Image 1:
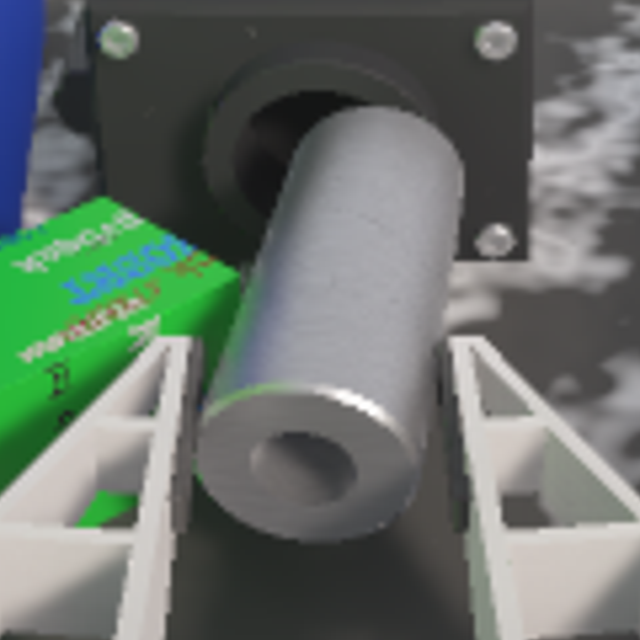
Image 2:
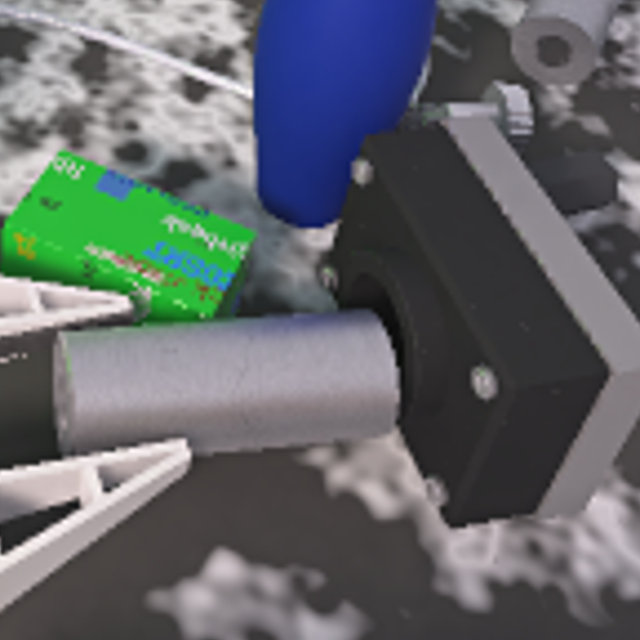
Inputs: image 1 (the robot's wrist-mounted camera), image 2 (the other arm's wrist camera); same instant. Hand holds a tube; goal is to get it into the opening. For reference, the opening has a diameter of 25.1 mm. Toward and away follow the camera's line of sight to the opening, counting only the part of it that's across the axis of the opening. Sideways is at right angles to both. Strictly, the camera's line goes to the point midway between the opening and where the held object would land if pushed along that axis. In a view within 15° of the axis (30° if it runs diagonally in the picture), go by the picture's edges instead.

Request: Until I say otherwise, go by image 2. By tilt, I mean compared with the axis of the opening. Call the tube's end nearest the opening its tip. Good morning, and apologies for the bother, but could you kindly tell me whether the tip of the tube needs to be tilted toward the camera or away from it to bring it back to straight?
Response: Away
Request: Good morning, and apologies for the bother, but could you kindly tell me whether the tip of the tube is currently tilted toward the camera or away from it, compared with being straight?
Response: Toward
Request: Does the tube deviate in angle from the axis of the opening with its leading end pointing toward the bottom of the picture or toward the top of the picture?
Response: down
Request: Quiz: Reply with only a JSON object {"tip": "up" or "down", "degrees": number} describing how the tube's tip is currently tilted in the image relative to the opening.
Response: {"tip": "down", "degrees": 4}
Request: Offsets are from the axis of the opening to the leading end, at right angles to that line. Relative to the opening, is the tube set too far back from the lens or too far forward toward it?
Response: Too far forward toward the lens, 4.5 mm.
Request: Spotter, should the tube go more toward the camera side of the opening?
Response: No
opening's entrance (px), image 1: (321, 165)
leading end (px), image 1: (377, 179)
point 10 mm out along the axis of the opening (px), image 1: (315, 201)
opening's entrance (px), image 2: (374, 335)
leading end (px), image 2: (373, 372)
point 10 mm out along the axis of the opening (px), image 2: (330, 342)
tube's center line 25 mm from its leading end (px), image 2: (252, 382)
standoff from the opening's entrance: 4.1 mm
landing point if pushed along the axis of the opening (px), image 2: (391, 369)
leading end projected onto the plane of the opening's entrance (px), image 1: (378, 165)
